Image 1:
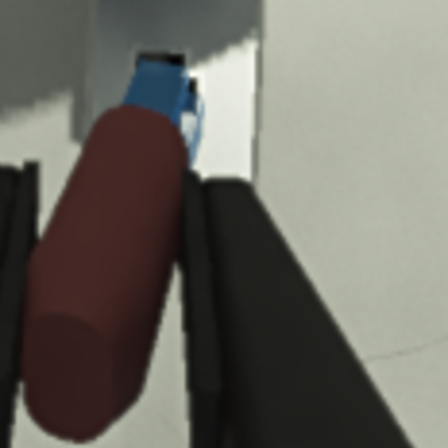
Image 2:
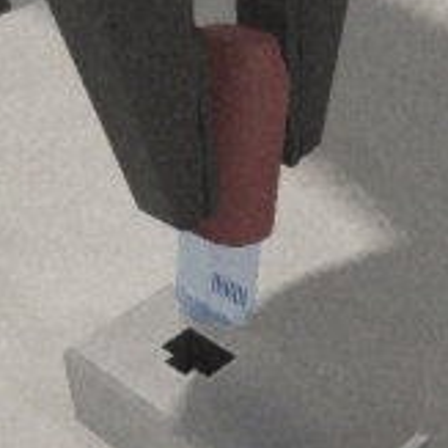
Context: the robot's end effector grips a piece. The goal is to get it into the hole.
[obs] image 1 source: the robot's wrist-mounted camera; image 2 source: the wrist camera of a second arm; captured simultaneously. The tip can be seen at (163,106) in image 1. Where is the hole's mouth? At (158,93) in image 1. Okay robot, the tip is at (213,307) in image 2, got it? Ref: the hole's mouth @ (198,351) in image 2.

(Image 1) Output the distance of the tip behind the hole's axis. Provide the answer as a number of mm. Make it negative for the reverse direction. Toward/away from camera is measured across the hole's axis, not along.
-5
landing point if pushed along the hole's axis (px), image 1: (160,58)
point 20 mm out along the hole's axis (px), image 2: (188,260)
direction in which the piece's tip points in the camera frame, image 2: [-0.08, 0.89, 0.45]
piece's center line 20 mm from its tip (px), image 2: (223,195)
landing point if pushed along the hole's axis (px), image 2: (219,365)
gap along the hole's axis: 13 mm
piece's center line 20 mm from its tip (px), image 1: (129,200)
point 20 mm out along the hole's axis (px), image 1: (163,178)

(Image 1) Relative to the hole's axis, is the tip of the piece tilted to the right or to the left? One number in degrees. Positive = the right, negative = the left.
13

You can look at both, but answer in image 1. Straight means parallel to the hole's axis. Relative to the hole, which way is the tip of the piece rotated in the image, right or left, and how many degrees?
Right, 13 degrees

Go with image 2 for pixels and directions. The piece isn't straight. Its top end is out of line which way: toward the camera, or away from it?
away

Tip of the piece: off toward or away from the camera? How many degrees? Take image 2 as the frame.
Toward, 9°
